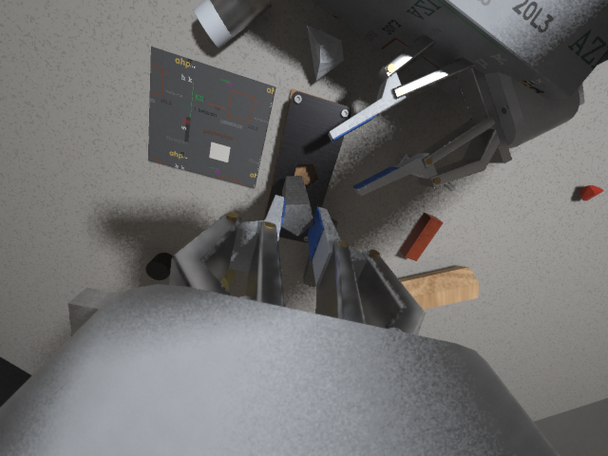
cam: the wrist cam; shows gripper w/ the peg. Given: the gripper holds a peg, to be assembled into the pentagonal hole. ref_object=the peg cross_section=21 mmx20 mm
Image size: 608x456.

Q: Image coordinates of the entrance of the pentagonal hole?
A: [305, 175]
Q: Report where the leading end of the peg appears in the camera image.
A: [294, 186]
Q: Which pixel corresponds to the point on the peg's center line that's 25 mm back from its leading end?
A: [294, 193]
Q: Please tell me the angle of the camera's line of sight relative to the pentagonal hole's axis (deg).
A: 13
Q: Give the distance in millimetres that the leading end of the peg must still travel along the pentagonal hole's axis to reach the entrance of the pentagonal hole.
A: Can't tell exactly from nearly end-on: about 1 to 25 mm. A side view would help.
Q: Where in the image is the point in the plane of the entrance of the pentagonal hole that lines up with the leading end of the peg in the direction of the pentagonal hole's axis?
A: [294, 182]
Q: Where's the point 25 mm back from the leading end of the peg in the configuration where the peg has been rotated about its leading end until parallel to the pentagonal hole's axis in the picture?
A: [294, 194]
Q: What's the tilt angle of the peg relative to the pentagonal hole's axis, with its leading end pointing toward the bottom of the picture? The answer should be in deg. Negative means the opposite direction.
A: 1
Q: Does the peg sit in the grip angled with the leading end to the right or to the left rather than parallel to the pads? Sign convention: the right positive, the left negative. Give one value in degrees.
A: -1
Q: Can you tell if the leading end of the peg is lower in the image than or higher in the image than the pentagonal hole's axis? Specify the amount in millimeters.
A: 6.2 mm lower
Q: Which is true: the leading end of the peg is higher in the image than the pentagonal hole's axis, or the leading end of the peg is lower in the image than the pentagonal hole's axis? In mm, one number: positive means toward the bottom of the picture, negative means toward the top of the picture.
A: 6.2
